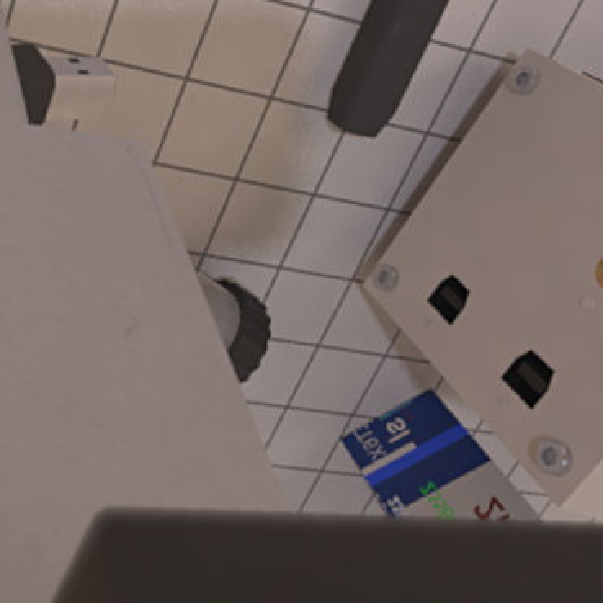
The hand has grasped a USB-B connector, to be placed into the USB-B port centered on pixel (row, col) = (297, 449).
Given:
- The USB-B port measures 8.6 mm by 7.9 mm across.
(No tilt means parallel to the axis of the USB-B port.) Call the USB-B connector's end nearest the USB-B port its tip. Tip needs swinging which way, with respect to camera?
Toward the camera.

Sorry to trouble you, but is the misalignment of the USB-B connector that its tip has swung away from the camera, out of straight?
Yes

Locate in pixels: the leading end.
(103, 85)

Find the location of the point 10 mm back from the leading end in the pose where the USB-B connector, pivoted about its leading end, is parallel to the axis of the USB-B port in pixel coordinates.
(48, 64)

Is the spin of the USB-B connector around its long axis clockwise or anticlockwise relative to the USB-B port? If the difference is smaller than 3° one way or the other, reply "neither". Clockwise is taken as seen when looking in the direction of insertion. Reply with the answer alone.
Clockwise

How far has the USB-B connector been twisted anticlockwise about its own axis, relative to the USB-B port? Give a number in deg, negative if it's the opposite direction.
-9

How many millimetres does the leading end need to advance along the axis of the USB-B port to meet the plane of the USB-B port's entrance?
87.3 mm

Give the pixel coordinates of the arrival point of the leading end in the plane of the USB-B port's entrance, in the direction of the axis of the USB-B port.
(498, 236)

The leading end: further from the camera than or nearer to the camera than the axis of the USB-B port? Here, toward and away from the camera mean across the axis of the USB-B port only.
Nearer

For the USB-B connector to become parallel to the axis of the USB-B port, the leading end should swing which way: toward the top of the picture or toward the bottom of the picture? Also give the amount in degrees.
Down, 19°

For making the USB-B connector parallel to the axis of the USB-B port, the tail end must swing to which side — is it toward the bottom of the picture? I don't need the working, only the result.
No

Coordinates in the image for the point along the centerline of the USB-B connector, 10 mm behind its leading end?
(48, 86)
